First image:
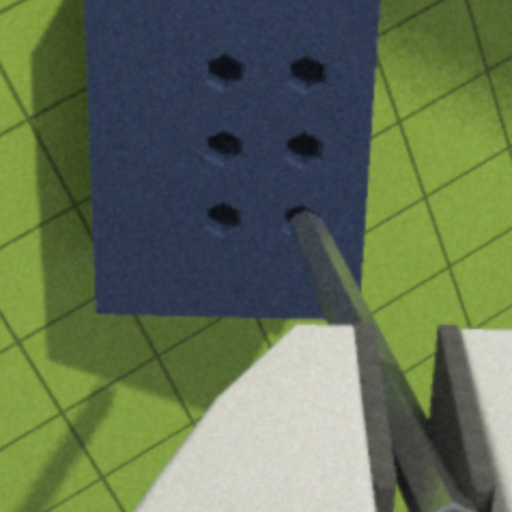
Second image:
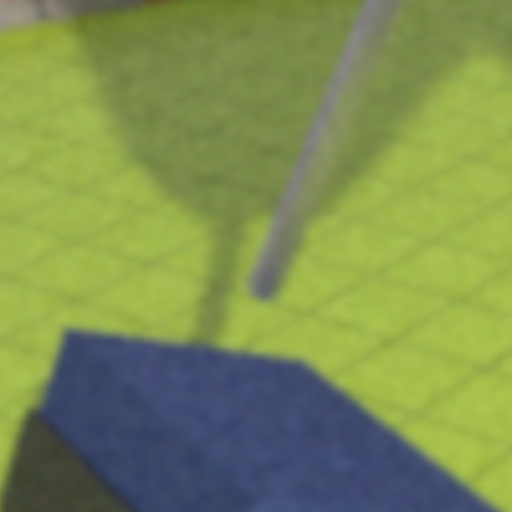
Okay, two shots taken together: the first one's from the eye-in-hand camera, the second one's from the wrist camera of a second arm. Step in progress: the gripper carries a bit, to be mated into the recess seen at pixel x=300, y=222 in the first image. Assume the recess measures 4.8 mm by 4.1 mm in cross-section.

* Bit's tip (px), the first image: [305, 226]
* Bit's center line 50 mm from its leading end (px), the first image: [405, 435]
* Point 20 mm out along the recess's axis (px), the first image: [306, 324]
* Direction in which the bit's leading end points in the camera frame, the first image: [-0.07, -0.08, 0.99]
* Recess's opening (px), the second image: [180, 382]
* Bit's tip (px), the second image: [262, 293]
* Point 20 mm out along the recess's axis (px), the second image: [228, 228]
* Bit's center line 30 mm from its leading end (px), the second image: [356, 73]
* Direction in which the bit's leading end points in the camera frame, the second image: [-0.36, 0.77, 0.52]
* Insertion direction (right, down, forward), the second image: [-0.30, 0.92, 0.24]
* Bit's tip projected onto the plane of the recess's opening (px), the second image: [222, 417]
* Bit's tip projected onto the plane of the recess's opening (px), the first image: [300, 153]
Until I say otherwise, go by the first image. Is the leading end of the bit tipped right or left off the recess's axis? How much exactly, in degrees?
Left, 7°
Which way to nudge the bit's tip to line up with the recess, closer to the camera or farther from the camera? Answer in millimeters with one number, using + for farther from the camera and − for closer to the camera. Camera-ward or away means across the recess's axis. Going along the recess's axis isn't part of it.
10.6
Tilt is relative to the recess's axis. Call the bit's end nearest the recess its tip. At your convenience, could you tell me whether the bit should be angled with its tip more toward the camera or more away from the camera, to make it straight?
Toward
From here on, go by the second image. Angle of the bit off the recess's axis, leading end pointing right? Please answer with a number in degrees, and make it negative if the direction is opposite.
-5
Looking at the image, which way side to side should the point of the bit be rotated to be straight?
Right
